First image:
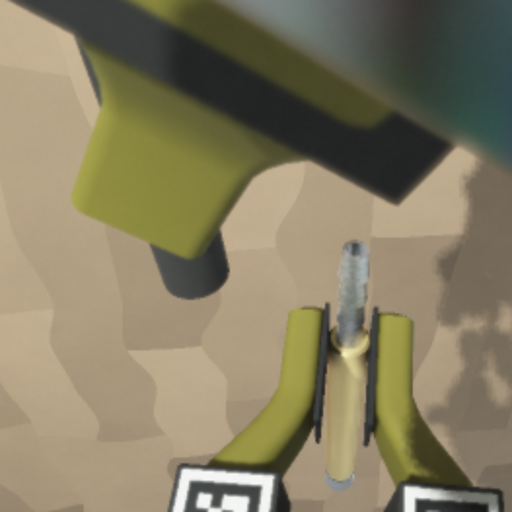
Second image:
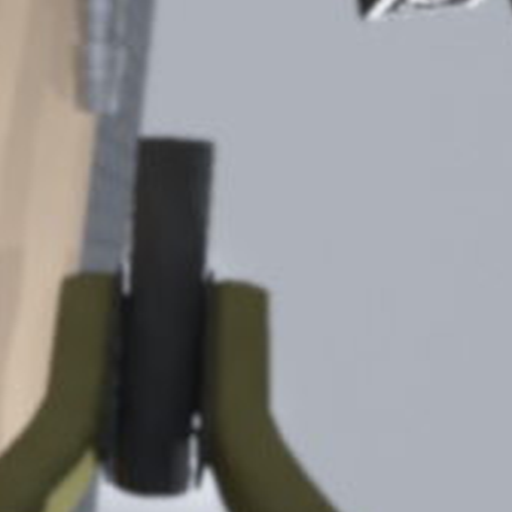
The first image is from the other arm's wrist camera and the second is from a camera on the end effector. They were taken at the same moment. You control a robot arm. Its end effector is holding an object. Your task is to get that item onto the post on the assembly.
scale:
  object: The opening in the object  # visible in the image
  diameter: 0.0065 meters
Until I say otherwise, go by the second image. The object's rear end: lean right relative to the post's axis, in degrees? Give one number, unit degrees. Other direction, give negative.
-2
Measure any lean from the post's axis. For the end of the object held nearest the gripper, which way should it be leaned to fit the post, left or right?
right
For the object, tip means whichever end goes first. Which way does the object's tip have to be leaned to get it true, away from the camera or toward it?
Away
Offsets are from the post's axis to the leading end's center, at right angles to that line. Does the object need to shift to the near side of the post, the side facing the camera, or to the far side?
near
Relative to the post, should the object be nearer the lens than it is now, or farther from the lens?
Nearer
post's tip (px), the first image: (355, 249)
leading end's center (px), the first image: (196, 274)
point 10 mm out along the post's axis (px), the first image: (358, 210)
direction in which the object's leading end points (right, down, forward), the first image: [0.00, 0.69, 0.72]
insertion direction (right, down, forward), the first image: [-0.03, 0.66, 0.75]
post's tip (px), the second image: (95, 109)
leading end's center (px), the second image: (176, 139)
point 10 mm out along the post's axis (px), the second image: (91, 198)
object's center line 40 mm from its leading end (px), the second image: (155, 419)
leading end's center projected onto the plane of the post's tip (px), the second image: (176, 136)
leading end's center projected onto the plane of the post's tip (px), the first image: (197, 276)
